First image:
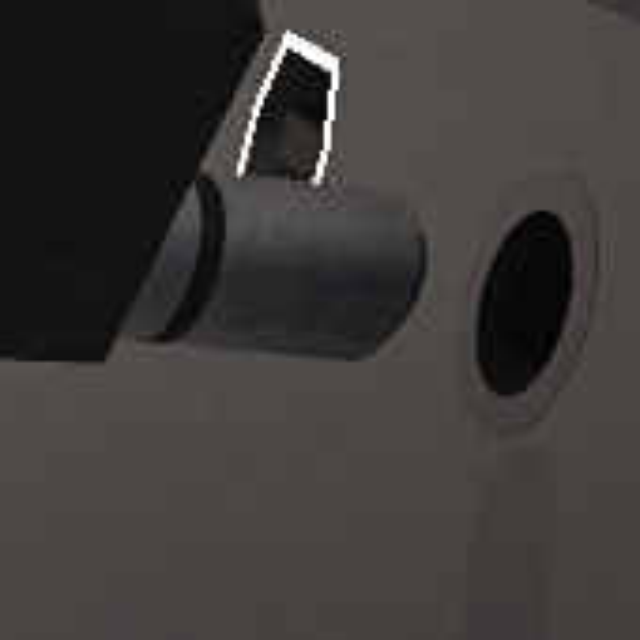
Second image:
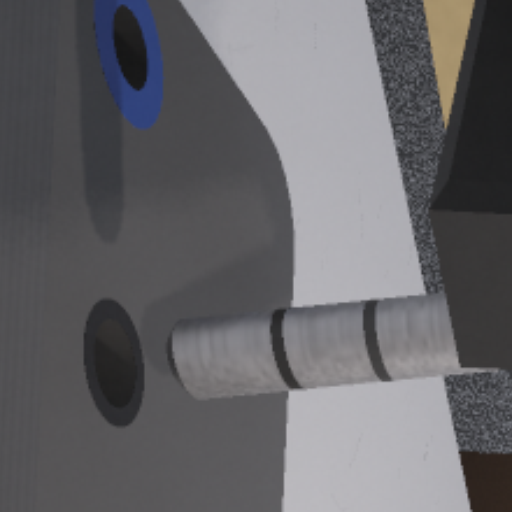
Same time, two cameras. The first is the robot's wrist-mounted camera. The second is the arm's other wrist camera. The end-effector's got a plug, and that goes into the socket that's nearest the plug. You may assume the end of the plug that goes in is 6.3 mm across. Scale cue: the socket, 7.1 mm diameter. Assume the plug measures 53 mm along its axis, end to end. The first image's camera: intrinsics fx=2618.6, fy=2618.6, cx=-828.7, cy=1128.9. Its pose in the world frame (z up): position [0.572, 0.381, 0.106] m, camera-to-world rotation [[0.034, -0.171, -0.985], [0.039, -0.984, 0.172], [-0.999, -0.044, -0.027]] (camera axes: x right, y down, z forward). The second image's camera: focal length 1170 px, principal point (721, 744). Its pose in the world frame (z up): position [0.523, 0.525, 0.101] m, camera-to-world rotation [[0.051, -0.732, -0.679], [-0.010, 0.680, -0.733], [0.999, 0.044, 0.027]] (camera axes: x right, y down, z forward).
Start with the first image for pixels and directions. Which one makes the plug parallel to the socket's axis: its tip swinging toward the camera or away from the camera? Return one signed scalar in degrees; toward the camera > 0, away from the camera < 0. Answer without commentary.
8

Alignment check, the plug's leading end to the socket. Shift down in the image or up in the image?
down

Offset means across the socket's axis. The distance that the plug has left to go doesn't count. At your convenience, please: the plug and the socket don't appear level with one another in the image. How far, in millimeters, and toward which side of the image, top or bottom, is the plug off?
Toward the top, 0.7 mm

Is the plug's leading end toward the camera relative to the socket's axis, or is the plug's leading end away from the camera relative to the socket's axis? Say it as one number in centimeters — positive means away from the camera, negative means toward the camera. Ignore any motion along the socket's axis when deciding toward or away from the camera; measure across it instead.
-0.05

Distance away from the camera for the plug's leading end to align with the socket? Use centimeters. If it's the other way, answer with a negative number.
0.05

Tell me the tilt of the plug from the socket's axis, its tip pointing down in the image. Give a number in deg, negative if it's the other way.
2

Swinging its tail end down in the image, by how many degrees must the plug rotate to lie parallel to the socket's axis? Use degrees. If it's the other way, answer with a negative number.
2
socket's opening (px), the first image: (523, 304)
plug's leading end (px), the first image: (390, 278)
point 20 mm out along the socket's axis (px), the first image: (20, 277)
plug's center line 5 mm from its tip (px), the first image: (273, 266)
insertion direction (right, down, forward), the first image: [1.00, 0.04, 0.03]
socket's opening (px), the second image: (115, 364)
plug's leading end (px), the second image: (180, 360)
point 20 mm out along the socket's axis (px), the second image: (357, 376)
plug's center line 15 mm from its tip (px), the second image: (358, 343)
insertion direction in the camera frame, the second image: [-1.00, -0.04, -0.03]
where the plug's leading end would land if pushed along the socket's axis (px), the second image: (110, 356)
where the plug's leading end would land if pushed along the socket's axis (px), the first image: (534, 286)

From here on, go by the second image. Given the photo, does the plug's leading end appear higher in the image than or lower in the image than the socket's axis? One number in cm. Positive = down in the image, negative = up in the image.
-0.06
